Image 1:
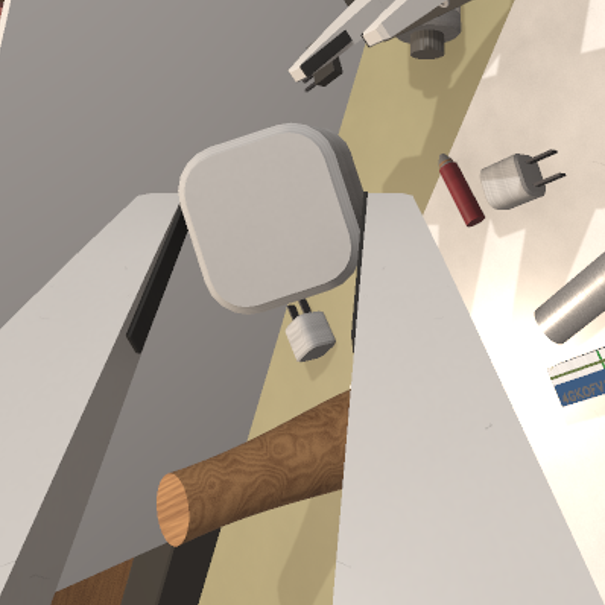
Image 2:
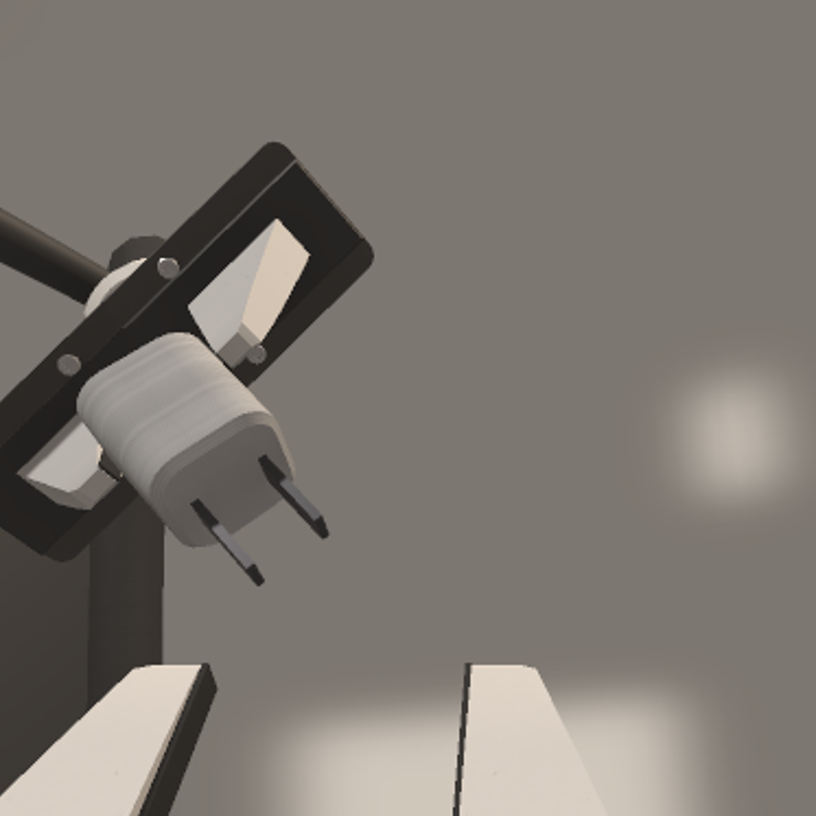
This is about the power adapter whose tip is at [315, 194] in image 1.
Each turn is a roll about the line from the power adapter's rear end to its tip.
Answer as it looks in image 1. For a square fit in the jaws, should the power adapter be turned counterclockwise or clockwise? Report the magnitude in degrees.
Clockwise, 18.2°
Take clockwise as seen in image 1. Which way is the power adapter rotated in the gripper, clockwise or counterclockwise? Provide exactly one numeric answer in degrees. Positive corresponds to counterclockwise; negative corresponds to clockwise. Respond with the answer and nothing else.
18.2
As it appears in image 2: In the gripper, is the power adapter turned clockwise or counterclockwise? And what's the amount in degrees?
Clockwise, 18.2°
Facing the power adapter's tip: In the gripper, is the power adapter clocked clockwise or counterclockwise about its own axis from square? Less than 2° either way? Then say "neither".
Clockwise
